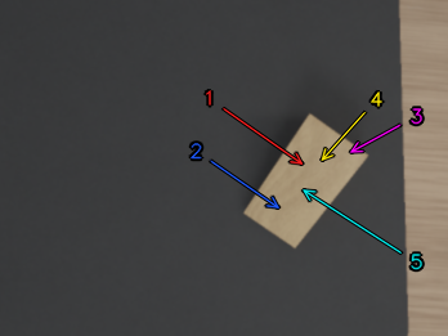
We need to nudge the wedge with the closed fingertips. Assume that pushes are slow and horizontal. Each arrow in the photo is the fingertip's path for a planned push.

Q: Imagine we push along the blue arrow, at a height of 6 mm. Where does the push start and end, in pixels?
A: From (211, 161) to (278, 207)

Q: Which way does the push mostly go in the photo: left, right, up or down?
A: right

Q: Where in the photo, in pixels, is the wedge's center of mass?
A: (311, 171)

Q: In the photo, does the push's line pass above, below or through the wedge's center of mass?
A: Below it

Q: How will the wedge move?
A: It slides, and turns counterclockwise by about 35° (seen from above).
